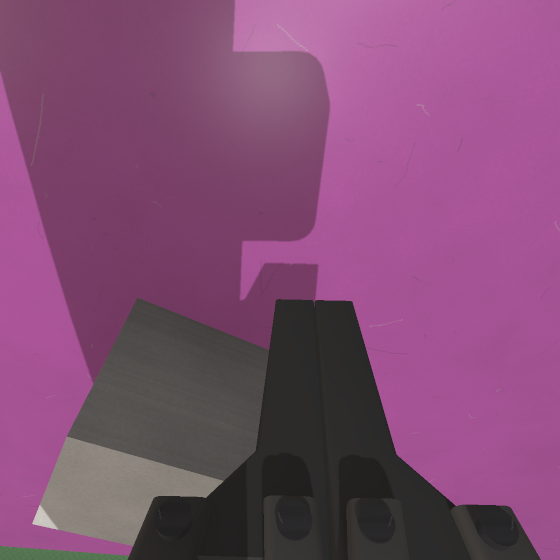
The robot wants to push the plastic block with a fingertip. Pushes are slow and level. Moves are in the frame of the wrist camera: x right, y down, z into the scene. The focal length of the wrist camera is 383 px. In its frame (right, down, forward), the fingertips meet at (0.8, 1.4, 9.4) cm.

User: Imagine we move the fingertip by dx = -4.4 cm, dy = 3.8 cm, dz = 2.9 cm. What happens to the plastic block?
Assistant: It slides along with almost no turn.
